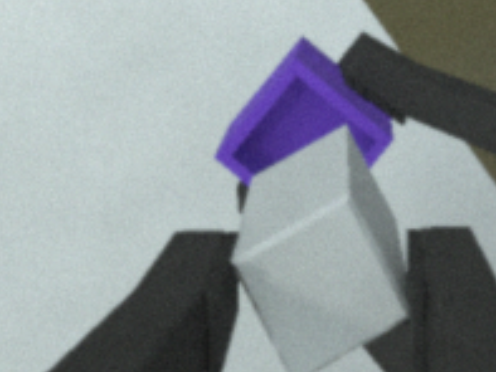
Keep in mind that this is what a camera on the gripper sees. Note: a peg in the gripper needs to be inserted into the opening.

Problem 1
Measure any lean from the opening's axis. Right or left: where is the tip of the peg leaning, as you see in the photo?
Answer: left

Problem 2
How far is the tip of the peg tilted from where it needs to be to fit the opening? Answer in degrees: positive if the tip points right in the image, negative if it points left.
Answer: -2°

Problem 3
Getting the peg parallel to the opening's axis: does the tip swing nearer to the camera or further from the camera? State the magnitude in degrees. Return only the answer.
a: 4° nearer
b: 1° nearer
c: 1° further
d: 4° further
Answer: a

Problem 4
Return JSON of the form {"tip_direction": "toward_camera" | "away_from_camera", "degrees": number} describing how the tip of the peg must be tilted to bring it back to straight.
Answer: {"tip_direction": "toward_camera", "degrees": 4}

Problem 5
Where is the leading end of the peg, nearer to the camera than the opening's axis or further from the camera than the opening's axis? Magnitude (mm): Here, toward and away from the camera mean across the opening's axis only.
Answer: 1.3 mm nearer

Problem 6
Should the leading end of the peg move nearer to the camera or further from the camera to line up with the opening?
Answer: further

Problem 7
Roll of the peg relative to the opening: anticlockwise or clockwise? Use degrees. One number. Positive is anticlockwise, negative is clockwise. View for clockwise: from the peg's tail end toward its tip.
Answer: -22

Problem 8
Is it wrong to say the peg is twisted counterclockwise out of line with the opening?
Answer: Yes

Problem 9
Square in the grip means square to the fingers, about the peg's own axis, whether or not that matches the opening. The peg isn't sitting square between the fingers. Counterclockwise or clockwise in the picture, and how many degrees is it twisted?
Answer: Counterclockwise, 28°
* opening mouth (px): (303, 148)
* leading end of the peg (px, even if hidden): (324, 196)
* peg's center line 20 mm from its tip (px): (323, 239)
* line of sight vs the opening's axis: 21°
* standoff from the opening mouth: 26.6 mm
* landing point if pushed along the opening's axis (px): (330, 147)
